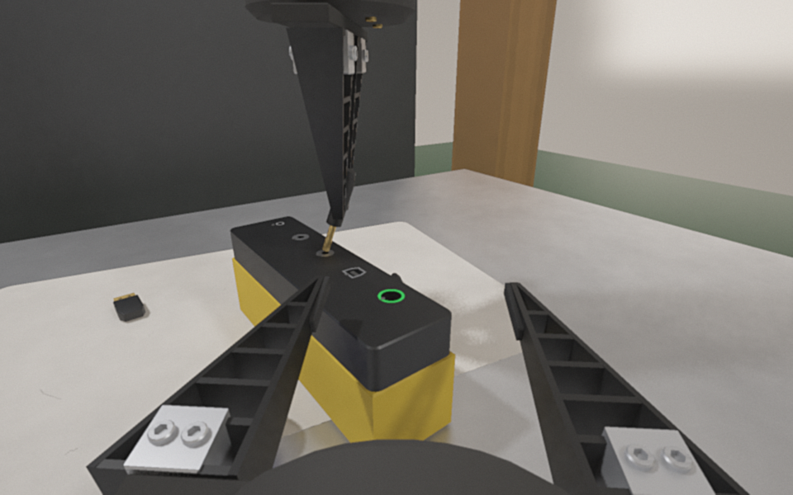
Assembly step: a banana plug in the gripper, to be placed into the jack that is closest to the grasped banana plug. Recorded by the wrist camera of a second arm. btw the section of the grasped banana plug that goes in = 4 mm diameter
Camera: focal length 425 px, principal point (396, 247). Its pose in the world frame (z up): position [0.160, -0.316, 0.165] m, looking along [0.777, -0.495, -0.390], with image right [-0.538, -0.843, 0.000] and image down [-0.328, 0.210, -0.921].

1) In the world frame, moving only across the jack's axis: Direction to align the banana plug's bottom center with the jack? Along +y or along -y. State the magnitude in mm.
+y, 1 mm

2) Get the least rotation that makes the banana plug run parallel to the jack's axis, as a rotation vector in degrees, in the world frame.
[-15, 12, 0]

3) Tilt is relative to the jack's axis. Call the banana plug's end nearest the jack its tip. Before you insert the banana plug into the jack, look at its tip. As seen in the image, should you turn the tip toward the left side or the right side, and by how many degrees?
The right side, 18.7 degrees

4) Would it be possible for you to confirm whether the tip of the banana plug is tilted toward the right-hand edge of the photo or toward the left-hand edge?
It is tilted toward the left-hand edge.

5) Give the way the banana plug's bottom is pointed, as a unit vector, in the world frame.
[0.21, 0.26, -0.94]

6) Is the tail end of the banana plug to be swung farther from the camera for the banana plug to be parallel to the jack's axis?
Yes

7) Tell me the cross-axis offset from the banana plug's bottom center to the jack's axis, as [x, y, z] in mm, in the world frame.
[-1.1, 0.7, 0.0]
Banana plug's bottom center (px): (325, 250)
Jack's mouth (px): (325, 252)
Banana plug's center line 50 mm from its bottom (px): (349, 171)
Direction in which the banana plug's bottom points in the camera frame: [-0.33, 0.86, 0.40]
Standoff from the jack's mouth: 1 mm
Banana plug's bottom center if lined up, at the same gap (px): (325, 251)
